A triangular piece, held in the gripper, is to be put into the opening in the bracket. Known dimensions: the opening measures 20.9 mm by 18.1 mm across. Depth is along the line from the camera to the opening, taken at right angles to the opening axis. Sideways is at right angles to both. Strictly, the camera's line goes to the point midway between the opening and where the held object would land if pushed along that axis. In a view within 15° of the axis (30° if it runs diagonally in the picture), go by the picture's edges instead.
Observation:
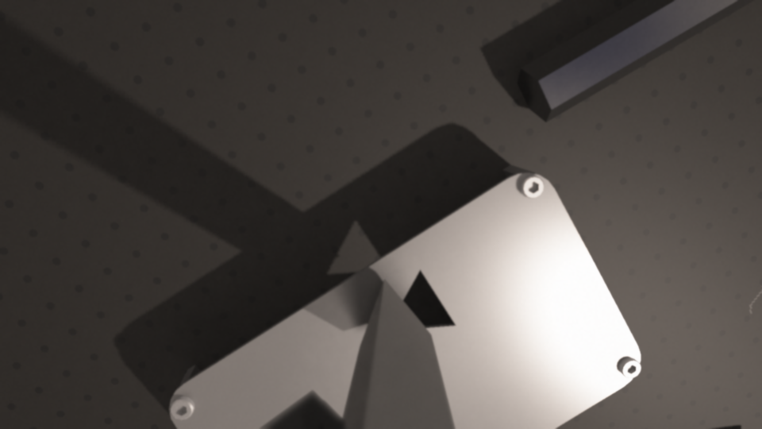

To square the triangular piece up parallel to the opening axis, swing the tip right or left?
left

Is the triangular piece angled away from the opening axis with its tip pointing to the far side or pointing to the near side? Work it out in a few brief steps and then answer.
If it were straight, the triangular piece would be seen about 26° from end-on
It's seen about 14° from end-on
Its rear end leans 26 - 14 = 12° to the near side, so its tip points to the far side
Answer: far side

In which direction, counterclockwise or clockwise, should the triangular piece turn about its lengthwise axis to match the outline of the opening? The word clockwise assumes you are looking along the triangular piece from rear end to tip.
clockwise

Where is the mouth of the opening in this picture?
[420, 309]

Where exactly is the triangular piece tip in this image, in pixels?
[391, 320]

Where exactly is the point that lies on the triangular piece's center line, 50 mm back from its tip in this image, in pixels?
[389, 393]

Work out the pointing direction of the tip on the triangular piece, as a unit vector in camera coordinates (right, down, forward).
[0.03, -0.04, 1.00]

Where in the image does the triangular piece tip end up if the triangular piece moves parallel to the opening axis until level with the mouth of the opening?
[389, 312]
